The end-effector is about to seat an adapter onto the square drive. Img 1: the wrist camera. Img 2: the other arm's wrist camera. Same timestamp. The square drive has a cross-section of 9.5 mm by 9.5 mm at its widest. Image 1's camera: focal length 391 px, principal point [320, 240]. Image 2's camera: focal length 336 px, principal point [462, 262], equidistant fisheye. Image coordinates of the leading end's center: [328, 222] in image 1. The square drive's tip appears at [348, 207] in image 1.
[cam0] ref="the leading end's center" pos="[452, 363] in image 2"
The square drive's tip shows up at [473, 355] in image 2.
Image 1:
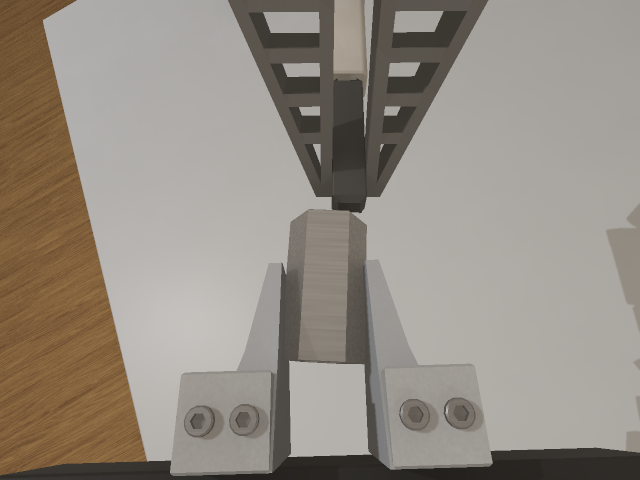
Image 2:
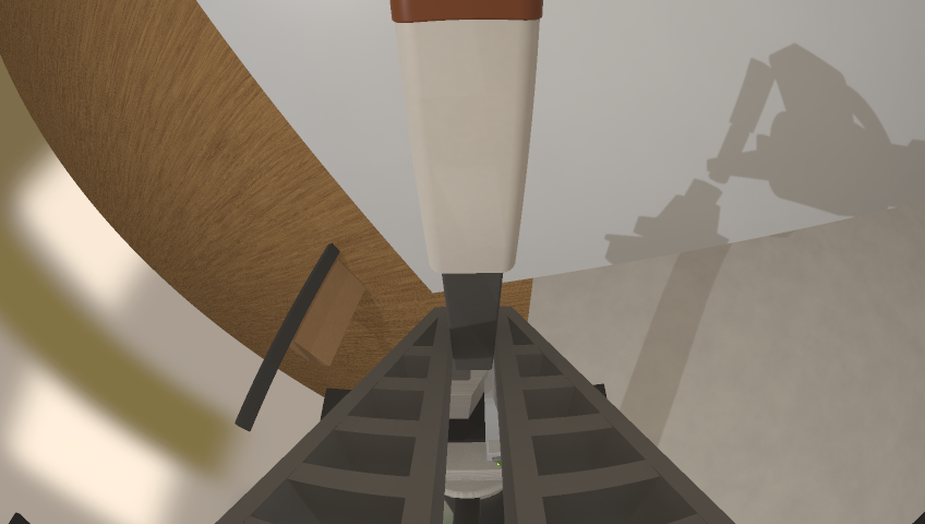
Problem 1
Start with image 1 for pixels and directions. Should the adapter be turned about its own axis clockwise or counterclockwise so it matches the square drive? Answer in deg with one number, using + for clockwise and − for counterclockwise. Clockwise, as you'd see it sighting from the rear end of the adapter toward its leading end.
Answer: 0
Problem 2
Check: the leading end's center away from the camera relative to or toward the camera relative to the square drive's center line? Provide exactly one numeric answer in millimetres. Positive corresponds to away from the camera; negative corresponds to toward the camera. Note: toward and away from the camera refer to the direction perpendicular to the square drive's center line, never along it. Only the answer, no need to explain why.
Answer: 0
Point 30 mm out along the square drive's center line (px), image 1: [351, 315]
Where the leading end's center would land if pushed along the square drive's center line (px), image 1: [328, 207]
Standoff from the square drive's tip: 5 mm
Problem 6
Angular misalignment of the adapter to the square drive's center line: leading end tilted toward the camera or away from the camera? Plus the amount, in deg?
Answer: Toward, 3°
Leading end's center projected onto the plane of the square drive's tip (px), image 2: [451, 356]
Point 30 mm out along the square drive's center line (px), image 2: [473, 390]
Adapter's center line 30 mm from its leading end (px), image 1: [323, 334]
